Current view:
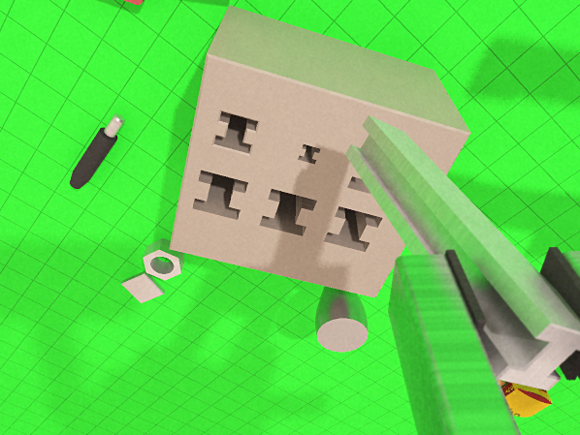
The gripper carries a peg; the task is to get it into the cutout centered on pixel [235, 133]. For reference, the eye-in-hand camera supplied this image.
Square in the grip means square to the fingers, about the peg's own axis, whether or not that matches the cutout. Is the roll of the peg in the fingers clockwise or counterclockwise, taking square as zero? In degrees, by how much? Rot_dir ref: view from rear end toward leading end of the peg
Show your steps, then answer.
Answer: Across its leading end, its midline runs from (362, 161) to (386, 123)
Square in the fingers, that would run from (372, 162) to (376, 121)
So it's rolled about 29° clockwise
Answer: Clockwise, 29°
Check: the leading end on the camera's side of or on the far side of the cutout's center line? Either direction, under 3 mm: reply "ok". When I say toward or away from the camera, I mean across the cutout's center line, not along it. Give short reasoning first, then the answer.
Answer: Leading end at (374, 142), cutout at (235, 133)
Gap along the axis ≈ 28.5 mm
Pushed straight in, it lands at (364, 100)
Its miss has a component of 34.7 px towards the camera
Scale that way ≈ 2.9 px/mm
Offset = 34.7 / 2.9 = 12.0 mm
Answer: Camera's side
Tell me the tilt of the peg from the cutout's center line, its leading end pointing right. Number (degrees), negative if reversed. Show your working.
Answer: Leading end at (374, 142)
50 mm back along its center line: (463, 253)
If it were straight, that would be at (403, 263)
The difference has a component of 59.6 px right
At about 5.26 px/mm, that's 59.6 / 5.26 = 11.3 mm
Its rear end leans asin(11.3 / 50) = 13° that way, so its leading end points left
Answer: -13
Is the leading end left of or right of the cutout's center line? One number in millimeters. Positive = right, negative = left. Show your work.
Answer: Leading end at (374, 142), cutout at (235, 133)
Gap along the axis ≈ 28.5 mm
Pushed straight in, it lands at (364, 100)
Its miss has a component of 127.8 px right
Scale that way ≈ 3.09 px/mm
Offset = 127.8 / 3.09 = 41.4 mm
Answer: +41.4
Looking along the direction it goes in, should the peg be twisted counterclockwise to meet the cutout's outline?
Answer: Yes.
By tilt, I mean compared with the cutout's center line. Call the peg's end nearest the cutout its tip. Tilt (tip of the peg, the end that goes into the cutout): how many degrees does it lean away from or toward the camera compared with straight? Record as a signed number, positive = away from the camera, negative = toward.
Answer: 2°
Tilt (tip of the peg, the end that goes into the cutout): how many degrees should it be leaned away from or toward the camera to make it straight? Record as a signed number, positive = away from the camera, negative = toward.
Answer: -2°
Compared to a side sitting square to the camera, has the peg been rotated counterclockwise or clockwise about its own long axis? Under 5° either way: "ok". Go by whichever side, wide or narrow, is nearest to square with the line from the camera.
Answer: Counterclockwise
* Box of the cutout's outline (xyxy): [214, 112, 257, 153]
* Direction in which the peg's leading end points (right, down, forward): [-0.20, -0.58, 0.79]
